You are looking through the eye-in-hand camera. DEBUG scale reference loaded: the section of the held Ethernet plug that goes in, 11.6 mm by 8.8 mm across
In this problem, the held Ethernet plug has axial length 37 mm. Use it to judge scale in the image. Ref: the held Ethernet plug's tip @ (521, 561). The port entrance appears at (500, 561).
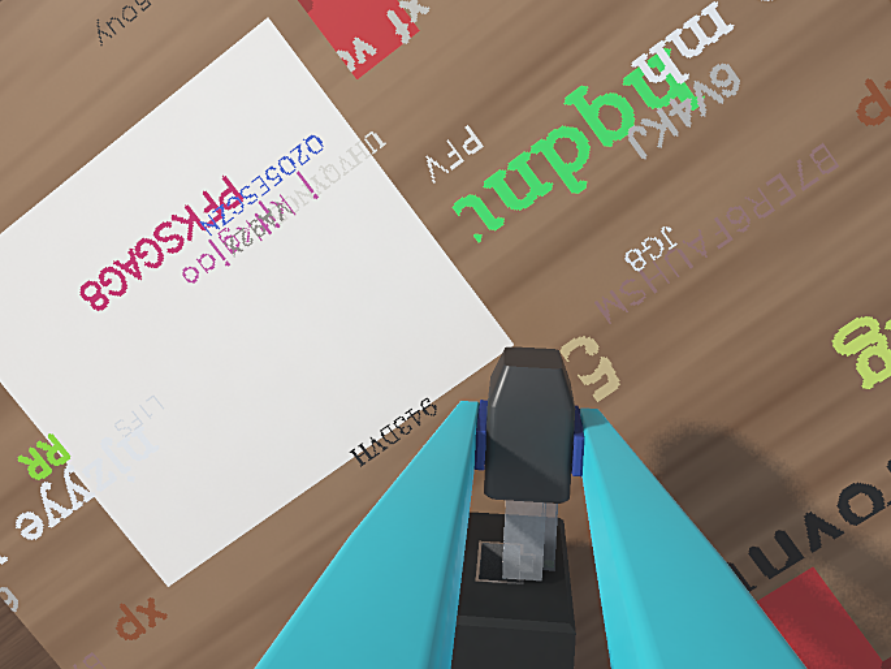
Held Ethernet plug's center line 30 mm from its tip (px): (530, 396)
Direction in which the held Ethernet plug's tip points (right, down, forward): [-0.04, 0.99, 0.15]
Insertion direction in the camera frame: [-0.04, 0.99, 0.15]
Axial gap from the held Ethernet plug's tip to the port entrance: 1.1 mm
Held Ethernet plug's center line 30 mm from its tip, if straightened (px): (530, 396)
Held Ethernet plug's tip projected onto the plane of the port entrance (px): (521, 567)
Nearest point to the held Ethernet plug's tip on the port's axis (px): (500, 556)

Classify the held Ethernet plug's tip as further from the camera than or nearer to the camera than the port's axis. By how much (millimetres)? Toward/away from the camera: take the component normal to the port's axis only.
Nearer, 1.4 mm

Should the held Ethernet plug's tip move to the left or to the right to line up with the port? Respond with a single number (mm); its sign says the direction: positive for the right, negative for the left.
-3.8
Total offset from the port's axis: 4.0 mm
